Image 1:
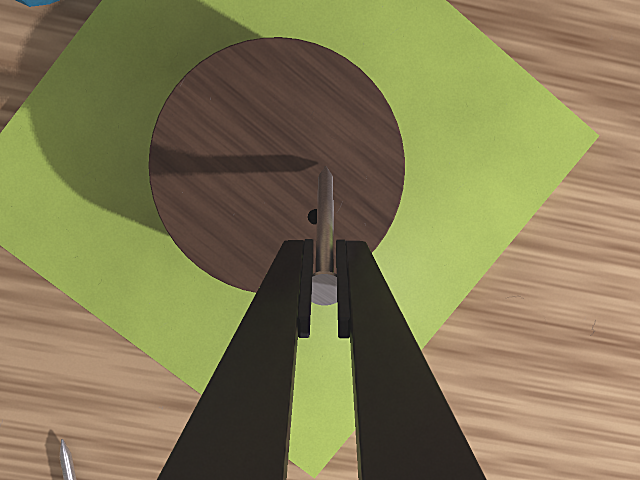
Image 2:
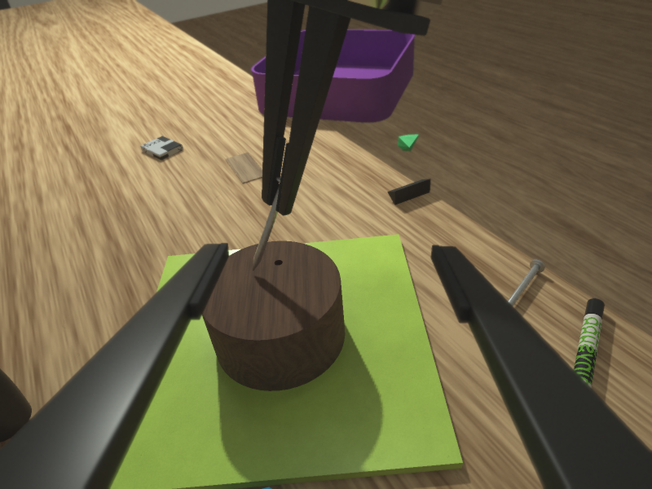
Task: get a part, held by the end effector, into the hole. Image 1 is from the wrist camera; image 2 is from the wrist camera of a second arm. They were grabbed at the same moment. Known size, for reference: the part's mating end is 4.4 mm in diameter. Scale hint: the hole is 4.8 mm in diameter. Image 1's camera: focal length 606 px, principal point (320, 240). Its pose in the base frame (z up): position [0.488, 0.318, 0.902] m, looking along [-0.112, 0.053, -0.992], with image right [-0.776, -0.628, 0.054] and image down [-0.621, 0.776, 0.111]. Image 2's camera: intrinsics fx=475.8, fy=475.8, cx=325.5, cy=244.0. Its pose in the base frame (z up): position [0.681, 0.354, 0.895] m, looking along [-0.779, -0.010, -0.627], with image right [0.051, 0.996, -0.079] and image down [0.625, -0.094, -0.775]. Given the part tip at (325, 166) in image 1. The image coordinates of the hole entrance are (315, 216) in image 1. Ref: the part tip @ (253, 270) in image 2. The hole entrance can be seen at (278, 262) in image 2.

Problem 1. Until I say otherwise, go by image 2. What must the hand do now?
Tilt the part's back end 29° left and 13° toward the camera, pivoting on its tip. Move the part 14.8 mm right and 4.7 mm away from the camera. Then push it straight in.
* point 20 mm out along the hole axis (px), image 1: (318, 222)
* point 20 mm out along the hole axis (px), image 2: (273, 235)
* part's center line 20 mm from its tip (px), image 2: (264, 239)
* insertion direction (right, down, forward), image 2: [0.08, 0.77, 0.63]
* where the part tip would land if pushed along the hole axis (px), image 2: (253, 273)
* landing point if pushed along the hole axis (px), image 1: (325, 166)
